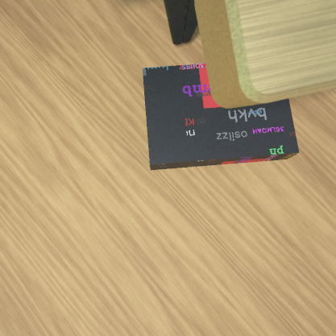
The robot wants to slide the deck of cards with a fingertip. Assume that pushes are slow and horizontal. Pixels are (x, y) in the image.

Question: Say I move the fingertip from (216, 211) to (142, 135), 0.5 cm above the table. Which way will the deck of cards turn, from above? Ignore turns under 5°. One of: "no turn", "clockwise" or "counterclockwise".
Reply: clockwise
